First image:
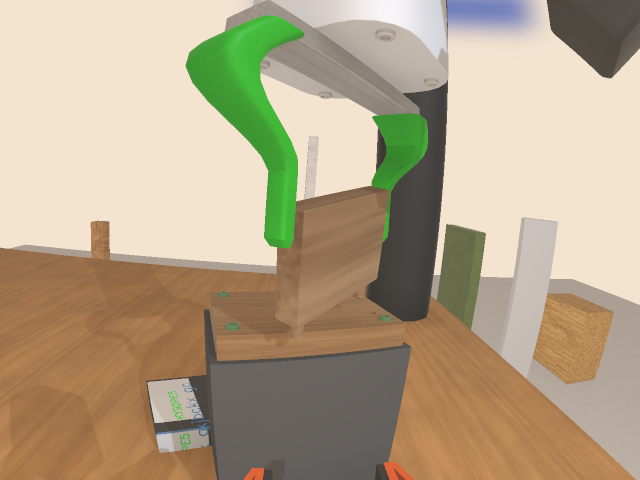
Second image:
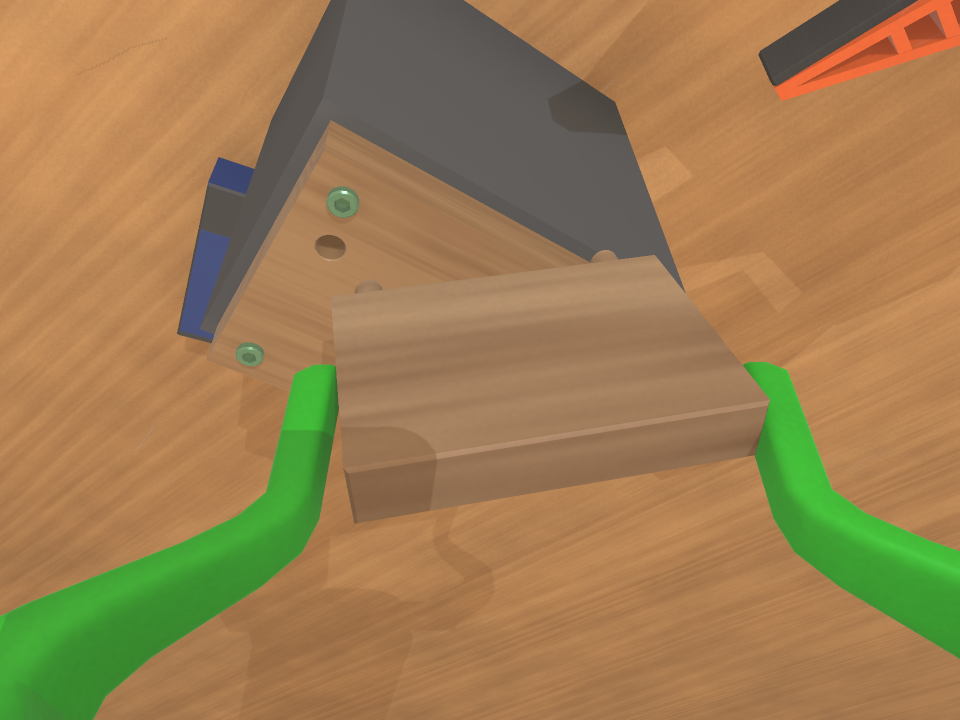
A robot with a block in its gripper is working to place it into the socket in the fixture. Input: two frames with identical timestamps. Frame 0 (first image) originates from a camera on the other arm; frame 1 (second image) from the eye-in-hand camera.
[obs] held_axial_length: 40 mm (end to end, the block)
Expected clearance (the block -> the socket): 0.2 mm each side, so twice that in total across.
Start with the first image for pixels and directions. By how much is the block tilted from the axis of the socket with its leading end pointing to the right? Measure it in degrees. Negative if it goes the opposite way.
-1.1
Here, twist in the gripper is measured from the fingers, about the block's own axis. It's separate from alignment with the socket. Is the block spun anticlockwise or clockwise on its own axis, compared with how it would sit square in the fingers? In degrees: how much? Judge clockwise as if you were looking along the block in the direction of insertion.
Anticlockwise, 1.0 deg
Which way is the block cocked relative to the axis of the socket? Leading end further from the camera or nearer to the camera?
Further
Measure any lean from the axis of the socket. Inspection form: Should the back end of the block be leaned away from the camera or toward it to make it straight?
The back end should be leaned 11.7° away from the camera.
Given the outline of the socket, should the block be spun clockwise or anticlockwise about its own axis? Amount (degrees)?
Clockwise, 34.4 deg
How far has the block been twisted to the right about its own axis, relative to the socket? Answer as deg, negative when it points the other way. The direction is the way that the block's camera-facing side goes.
34.4
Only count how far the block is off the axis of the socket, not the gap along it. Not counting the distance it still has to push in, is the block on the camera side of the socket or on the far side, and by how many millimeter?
On the camera side, 10.9 mm.
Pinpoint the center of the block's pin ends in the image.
(330, 315)
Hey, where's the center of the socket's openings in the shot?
(327, 315)
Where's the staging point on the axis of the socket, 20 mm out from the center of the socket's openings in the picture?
(331, 261)
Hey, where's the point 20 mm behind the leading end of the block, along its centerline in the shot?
(336, 259)
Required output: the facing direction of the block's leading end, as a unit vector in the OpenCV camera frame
[-0.08, 0.94, 0.34]
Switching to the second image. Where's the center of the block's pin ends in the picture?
(487, 274)
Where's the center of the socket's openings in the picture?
(432, 296)
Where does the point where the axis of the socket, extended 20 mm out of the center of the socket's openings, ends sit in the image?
(431, 389)
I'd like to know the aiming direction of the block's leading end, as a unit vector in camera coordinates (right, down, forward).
[-0.19, -0.58, 0.79]
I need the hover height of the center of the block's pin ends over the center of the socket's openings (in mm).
4.0 mm
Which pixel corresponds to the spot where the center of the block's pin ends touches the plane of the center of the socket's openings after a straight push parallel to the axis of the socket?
(486, 258)
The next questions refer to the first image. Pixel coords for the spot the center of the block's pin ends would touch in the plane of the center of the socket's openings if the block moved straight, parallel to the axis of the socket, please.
(329, 326)
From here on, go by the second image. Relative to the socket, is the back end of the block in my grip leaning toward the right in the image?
Yes
